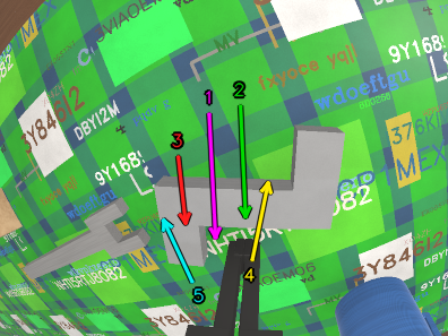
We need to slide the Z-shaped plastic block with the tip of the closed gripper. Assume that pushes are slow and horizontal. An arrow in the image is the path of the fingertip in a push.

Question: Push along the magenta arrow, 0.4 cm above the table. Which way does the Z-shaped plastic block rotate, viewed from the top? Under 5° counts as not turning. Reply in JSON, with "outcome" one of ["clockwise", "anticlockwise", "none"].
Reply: {"outcome": "anticlockwise"}
